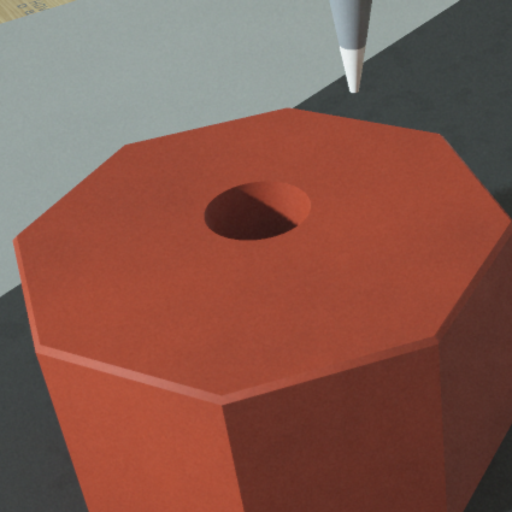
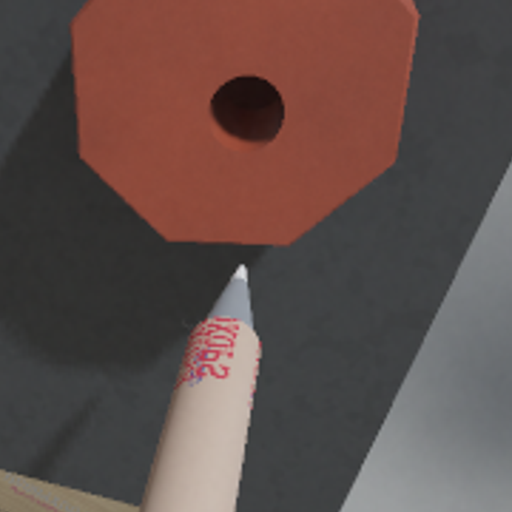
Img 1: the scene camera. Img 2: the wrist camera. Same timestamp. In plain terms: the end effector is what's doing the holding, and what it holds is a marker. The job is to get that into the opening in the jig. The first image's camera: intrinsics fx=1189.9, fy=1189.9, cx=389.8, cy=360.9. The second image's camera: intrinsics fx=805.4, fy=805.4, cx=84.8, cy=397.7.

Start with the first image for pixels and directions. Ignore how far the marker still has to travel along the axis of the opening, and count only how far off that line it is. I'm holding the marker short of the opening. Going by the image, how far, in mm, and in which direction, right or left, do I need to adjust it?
20.8 mm, left
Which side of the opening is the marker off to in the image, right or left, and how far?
Right, 20.8 mm
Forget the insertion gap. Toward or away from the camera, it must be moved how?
Toward the camera
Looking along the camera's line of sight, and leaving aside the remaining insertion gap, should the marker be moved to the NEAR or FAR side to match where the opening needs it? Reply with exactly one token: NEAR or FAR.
NEAR
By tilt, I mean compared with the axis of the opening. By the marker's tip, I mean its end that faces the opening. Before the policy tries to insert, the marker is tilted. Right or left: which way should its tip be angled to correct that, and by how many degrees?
Right, 3 degrees
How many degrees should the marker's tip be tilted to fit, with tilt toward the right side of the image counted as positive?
3°
